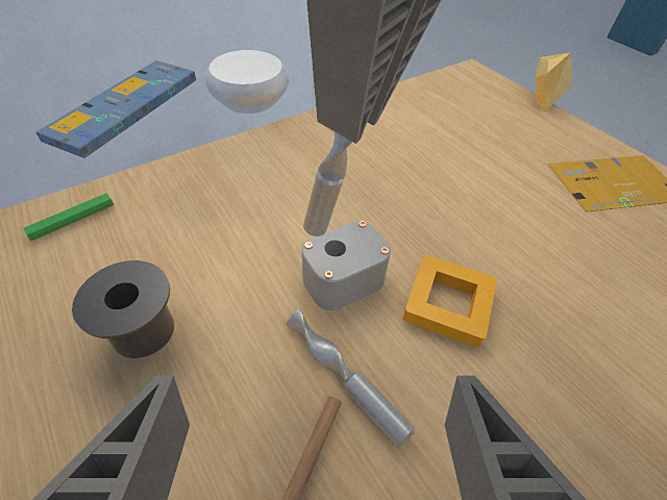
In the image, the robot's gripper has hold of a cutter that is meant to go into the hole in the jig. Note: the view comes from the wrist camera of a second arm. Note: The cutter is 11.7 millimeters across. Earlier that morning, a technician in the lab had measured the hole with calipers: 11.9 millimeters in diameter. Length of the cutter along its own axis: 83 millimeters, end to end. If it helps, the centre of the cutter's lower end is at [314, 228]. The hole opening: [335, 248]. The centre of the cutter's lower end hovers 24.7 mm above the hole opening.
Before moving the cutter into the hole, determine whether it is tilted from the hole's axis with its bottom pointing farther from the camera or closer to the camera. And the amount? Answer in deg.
Farther, 4°
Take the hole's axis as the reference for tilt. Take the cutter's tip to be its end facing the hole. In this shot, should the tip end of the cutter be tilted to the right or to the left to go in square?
It should be tilted to the right.
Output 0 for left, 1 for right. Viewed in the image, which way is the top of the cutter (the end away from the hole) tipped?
1
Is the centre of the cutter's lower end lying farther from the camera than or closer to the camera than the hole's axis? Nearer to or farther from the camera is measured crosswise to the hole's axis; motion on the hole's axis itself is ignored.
Closer
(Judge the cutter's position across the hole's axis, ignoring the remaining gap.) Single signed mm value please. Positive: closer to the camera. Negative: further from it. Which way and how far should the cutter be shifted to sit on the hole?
-8.8
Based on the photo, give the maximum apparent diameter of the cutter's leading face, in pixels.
19 px
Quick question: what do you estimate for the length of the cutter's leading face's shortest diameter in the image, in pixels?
15 px
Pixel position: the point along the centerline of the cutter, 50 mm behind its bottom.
[338, 149]
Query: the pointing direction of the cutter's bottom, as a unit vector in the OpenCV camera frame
[-0.22, 0.57, 0.79]
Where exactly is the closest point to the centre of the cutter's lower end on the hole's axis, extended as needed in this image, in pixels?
[337, 216]
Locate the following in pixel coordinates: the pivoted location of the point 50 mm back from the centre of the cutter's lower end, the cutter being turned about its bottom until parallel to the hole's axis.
[315, 141]
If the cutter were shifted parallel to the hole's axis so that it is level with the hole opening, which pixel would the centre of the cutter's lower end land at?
[314, 260]
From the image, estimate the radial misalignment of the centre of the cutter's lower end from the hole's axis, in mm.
14.1 mm
